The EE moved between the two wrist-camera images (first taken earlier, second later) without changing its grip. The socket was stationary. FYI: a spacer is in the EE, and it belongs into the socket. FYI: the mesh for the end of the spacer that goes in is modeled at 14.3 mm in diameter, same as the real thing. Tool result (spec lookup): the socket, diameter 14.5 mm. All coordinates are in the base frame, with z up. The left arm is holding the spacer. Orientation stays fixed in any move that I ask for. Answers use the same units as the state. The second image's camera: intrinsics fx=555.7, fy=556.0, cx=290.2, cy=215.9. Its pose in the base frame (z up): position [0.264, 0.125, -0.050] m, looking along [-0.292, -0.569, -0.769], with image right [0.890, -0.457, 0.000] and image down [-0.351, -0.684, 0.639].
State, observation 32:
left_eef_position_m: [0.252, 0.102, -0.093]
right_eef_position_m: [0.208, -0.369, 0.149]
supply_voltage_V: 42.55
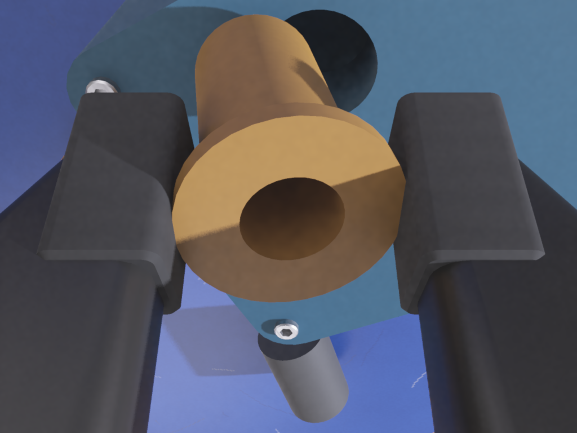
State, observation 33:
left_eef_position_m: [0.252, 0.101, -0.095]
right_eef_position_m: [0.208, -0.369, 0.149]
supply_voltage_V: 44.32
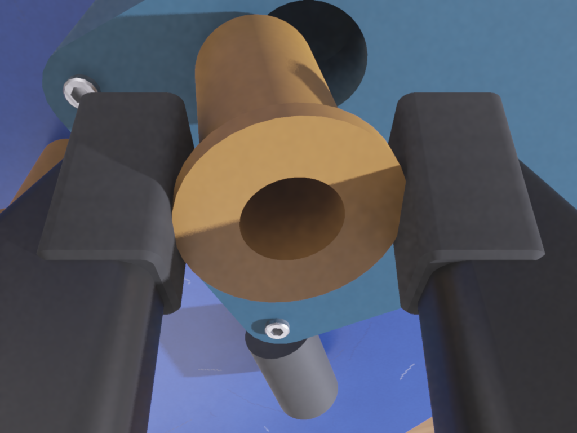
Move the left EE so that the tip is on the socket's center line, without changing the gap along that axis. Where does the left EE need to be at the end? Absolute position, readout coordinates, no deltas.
[0.258, 0.099, -0.095]

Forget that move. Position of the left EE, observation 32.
[0.252, 0.102, -0.093]
